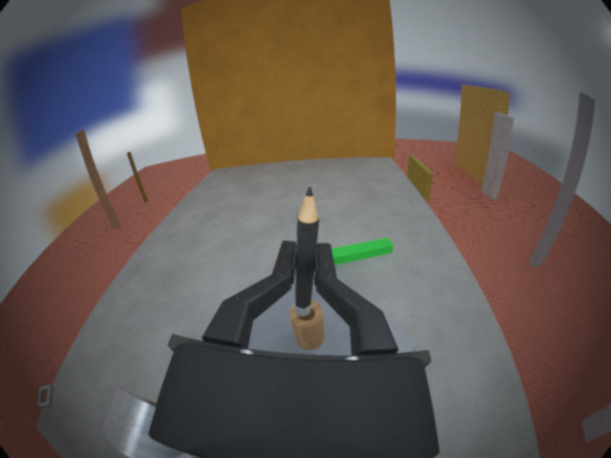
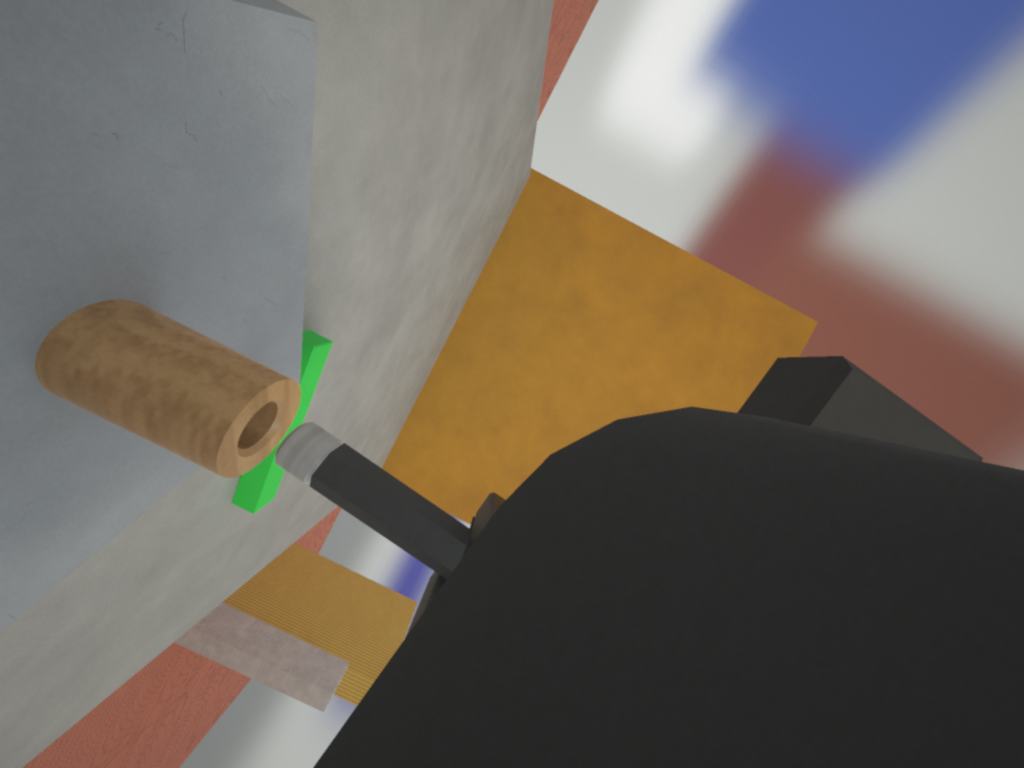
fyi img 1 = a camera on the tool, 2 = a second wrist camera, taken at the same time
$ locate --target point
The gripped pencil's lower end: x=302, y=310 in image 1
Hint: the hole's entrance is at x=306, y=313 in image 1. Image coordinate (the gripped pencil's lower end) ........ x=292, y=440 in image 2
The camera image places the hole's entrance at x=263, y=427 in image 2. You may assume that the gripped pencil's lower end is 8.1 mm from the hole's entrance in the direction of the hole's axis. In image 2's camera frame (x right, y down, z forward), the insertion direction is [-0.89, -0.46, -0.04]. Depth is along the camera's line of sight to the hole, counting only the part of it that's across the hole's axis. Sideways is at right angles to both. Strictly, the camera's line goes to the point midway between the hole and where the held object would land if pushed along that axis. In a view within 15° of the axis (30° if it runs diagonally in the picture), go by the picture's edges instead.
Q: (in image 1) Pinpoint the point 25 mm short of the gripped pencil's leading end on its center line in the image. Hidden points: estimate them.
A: x=303, y=286
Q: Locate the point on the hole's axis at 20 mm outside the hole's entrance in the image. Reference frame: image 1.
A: x=303, y=295
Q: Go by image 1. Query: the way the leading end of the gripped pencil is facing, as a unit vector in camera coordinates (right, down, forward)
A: [-0.04, 0.81, 0.58]
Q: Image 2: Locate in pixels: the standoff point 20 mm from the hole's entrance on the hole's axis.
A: x=345, y=468
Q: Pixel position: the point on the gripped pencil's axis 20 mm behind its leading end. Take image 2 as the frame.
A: x=370, y=493
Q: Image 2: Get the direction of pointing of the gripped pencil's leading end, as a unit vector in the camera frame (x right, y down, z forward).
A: [-0.82, -0.57, -0.03]
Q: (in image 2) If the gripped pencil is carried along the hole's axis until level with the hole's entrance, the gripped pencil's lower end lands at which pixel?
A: x=257, y=423
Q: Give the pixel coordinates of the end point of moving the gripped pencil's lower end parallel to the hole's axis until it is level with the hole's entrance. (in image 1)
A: x=303, y=316
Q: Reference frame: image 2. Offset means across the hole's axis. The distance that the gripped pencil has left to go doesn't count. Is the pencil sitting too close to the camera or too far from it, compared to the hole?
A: Too close
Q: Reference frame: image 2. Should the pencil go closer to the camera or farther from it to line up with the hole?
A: Farther
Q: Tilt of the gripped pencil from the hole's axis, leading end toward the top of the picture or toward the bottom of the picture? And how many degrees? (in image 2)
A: 7.5° up
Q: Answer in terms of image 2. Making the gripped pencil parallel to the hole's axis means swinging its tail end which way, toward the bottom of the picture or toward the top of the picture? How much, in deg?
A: 7.5° up
